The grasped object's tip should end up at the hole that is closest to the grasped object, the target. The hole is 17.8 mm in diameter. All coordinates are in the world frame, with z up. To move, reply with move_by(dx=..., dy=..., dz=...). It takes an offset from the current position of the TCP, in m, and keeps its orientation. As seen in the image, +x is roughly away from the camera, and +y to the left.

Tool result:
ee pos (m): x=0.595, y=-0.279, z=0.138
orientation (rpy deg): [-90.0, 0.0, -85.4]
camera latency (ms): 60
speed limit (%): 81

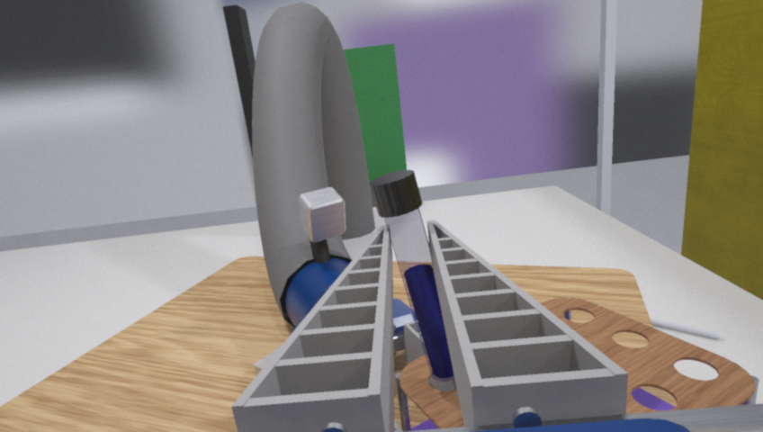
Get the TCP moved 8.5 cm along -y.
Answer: move_by(dx=0.000, dy=-0.085, dz=0.000)
